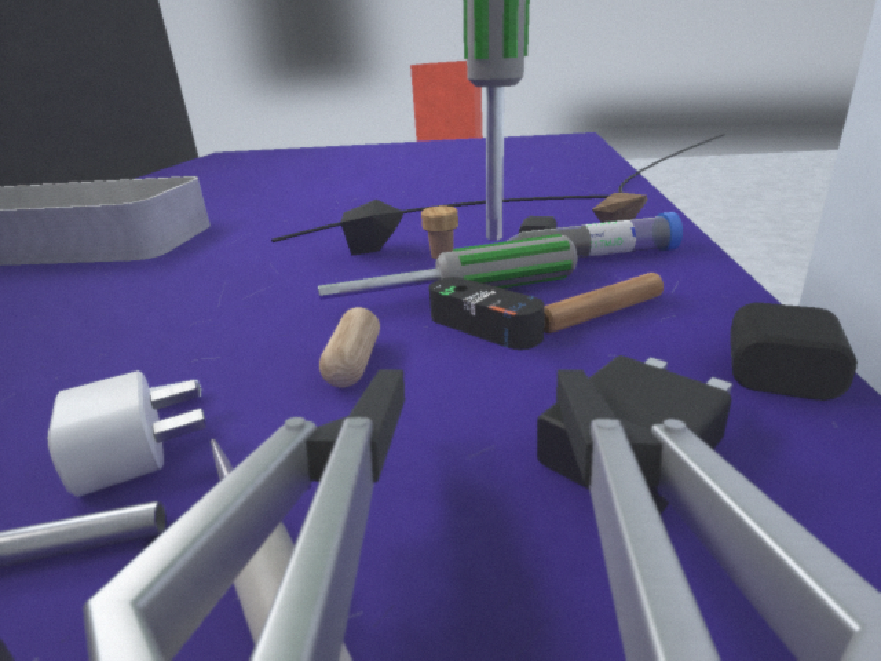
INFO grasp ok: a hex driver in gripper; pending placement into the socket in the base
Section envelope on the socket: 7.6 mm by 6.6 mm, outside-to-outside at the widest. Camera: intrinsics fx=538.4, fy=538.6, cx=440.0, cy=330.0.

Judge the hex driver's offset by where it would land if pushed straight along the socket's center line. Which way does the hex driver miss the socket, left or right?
right
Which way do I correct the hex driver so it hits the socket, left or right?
left
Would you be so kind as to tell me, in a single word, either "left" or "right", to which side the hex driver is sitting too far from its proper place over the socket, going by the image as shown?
right
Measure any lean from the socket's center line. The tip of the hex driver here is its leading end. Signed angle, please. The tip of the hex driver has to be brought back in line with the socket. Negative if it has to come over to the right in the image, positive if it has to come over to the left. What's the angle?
-2°
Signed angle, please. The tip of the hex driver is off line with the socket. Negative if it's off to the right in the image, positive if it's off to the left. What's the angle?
2°
